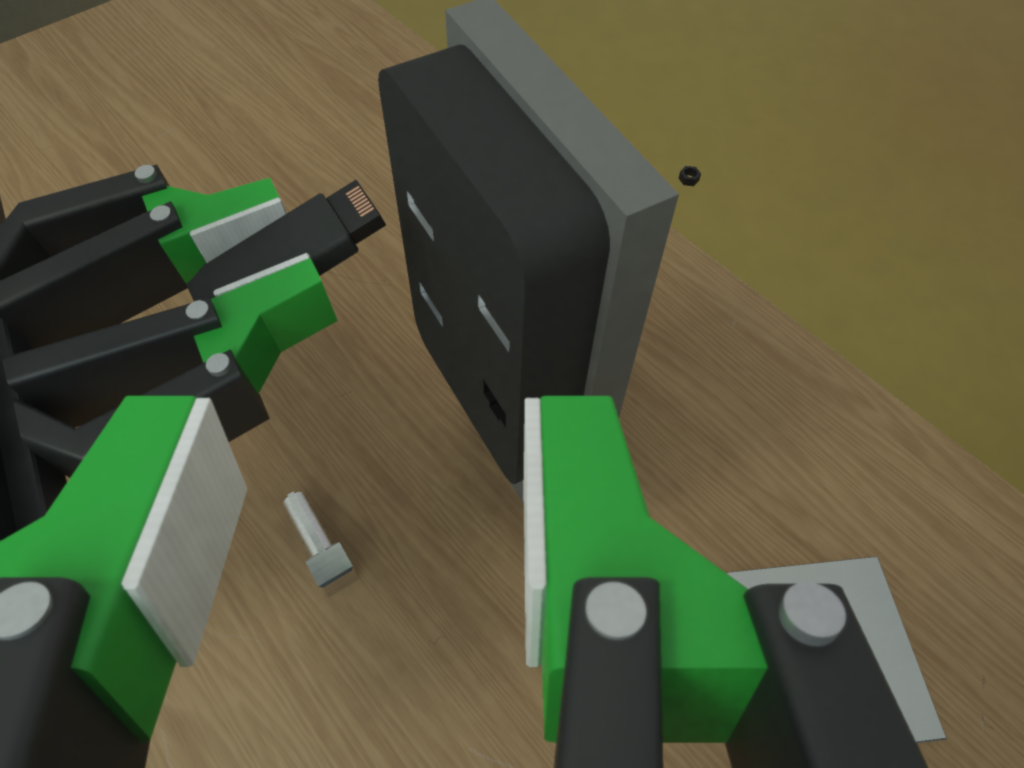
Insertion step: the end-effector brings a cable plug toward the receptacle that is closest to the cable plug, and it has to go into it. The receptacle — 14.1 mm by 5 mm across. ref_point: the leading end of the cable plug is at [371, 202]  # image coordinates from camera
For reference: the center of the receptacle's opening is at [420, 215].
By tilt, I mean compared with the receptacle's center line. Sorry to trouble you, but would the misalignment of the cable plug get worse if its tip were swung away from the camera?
No
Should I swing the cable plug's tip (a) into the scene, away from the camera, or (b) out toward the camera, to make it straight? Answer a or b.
a
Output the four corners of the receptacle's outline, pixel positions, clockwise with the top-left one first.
[406, 190], [432, 227], [433, 242], [408, 205]
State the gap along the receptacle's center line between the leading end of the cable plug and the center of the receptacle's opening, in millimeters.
9.8 mm
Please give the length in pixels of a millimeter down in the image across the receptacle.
4.2
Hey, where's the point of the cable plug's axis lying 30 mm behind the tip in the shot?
[263, 269]
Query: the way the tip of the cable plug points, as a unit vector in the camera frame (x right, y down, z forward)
[0.84, -0.54, 0.06]
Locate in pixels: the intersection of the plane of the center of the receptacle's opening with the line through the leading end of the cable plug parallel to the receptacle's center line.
[408, 188]
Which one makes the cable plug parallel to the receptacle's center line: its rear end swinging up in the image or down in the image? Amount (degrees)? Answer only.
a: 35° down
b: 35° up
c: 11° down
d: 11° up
d
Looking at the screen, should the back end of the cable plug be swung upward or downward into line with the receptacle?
upward
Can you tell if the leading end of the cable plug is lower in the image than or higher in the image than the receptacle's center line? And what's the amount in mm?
higher, 7.0 mm
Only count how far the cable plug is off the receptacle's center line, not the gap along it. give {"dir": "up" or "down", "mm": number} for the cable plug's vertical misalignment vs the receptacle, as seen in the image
{"dir": "up", "mm": 7.0}
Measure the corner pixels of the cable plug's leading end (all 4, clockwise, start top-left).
[356, 178], [380, 214], [386, 225], [363, 190]
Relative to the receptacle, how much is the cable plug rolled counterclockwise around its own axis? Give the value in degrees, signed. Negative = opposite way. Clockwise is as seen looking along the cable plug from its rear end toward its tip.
0
